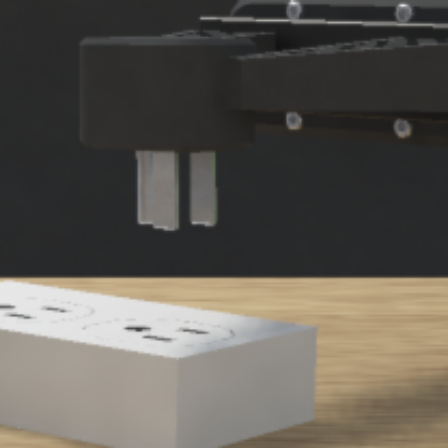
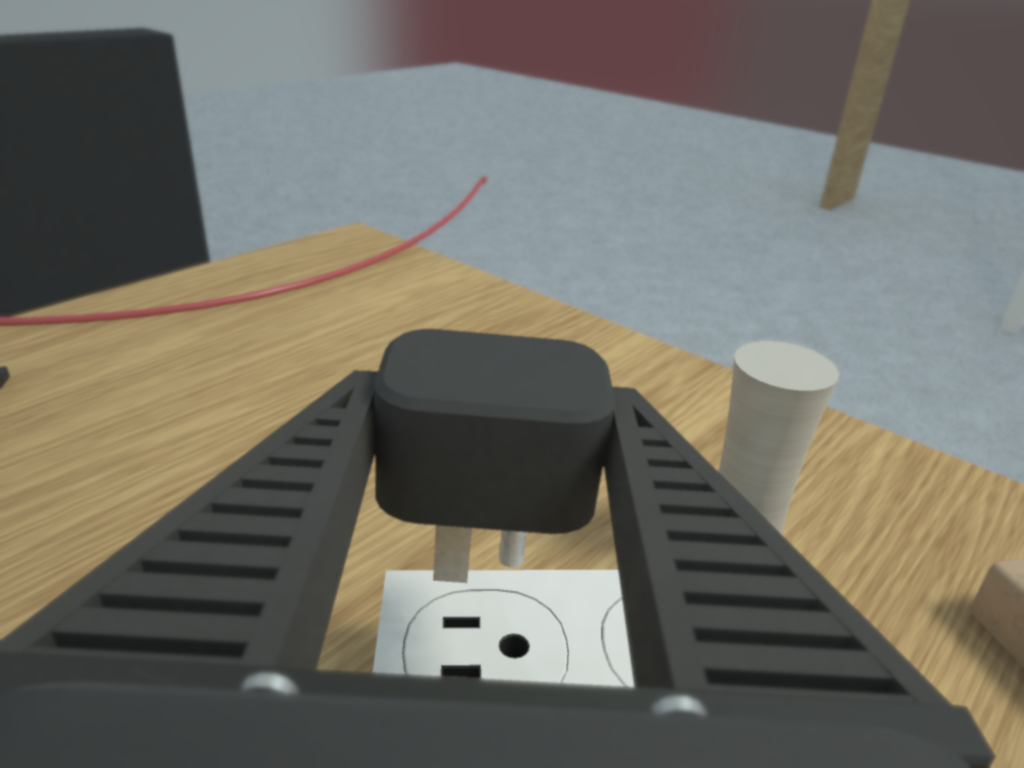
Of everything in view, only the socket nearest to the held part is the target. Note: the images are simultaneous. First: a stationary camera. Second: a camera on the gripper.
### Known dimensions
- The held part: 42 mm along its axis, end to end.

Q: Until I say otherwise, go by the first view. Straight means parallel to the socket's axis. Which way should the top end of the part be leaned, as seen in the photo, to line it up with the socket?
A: Right
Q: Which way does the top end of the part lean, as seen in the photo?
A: Left
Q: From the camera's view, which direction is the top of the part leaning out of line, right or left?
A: Left
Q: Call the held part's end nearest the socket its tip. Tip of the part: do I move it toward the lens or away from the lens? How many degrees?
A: Away from the lens, 1.6°
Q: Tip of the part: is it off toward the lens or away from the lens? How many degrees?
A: Toward the lens, 1.6°
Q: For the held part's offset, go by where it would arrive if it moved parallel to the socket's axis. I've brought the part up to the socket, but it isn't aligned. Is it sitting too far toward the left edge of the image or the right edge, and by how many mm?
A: The right edge, 2 mm
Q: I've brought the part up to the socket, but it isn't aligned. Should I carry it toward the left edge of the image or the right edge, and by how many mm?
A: The left edge, 2 mm
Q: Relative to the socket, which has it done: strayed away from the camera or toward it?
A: toward
